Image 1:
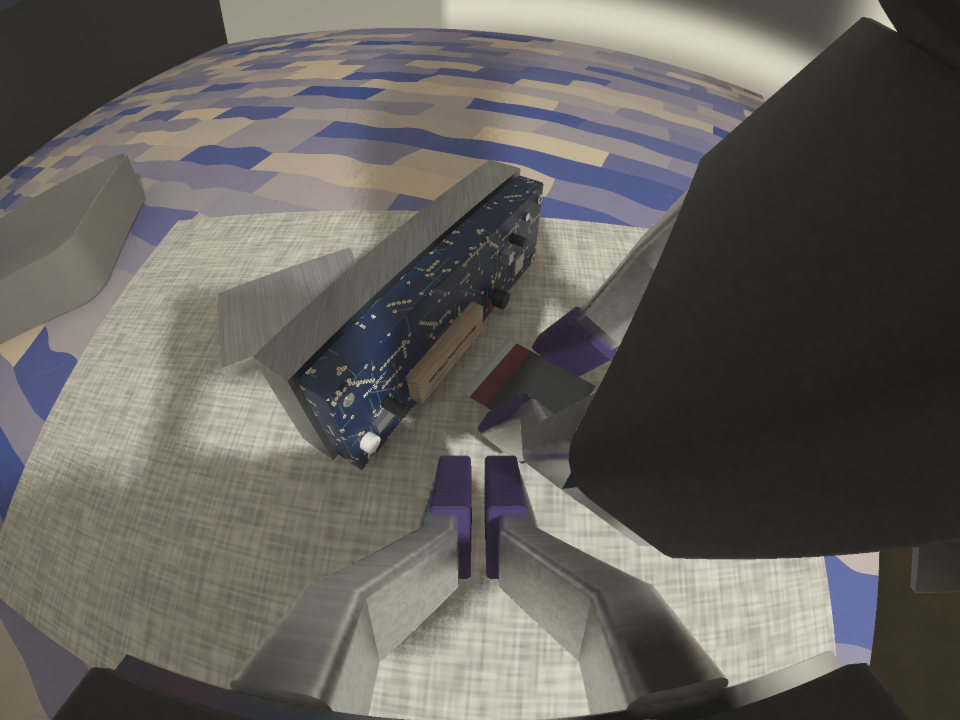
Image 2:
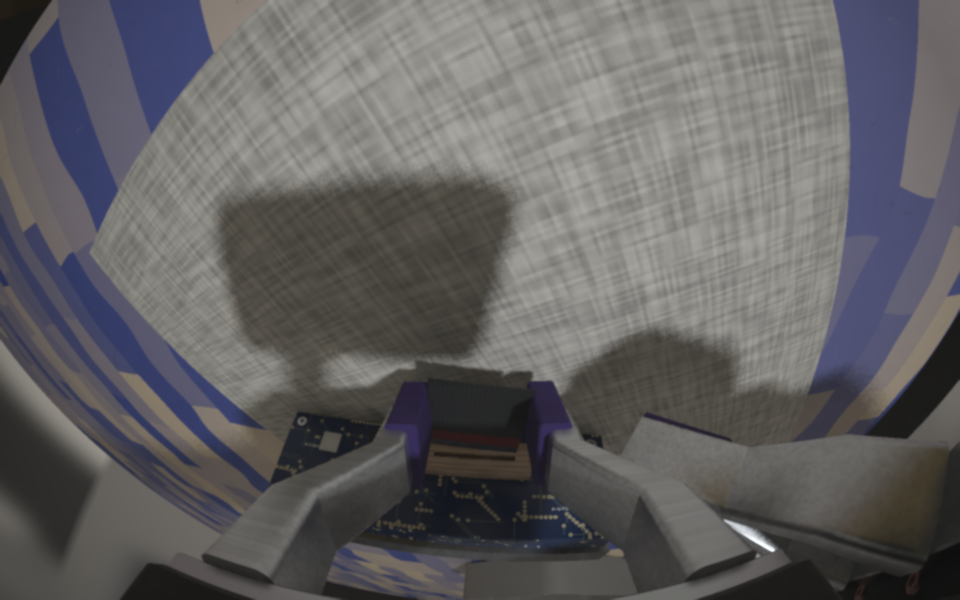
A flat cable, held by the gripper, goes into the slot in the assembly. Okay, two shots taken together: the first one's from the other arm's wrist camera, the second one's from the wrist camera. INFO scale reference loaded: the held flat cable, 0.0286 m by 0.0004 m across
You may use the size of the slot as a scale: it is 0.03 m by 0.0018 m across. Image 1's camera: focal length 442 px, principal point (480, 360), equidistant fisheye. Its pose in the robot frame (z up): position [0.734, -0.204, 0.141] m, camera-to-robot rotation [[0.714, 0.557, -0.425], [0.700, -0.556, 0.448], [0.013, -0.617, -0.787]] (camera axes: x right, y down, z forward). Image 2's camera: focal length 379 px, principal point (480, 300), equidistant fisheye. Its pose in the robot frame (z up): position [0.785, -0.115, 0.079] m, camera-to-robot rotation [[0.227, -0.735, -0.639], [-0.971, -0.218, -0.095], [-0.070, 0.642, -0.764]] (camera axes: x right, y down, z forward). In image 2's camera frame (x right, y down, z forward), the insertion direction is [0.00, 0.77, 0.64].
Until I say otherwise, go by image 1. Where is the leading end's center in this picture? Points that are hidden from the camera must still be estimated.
(484, 363)
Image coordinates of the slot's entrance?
(453, 353)
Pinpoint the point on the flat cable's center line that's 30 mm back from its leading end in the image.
(560, 406)
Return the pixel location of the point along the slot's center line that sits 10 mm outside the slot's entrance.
(477, 365)
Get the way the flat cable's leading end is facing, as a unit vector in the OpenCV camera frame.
[-0.82, -0.46, 0.35]
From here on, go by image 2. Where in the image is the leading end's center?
(473, 448)
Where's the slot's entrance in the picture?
(474, 456)
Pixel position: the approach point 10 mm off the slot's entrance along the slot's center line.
(474, 443)
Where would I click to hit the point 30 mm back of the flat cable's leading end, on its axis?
(480, 398)
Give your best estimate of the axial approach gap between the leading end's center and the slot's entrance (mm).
13.2 mm
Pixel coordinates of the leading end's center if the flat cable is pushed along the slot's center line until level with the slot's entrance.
(474, 464)
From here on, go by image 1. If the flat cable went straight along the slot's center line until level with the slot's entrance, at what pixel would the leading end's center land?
(452, 348)
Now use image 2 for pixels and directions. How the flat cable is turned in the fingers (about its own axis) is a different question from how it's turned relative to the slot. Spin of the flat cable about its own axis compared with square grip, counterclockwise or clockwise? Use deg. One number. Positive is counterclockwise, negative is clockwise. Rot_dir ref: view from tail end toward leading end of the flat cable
-5
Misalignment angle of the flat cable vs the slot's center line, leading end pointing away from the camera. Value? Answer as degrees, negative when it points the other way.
1
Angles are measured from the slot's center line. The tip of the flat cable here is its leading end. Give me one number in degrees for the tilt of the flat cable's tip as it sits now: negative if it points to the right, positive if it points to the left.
+4°
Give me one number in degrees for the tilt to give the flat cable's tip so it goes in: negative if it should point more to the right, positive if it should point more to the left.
-4°
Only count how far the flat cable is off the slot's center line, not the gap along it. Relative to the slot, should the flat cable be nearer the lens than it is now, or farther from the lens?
Farther
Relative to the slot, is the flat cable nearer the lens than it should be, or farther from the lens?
Nearer
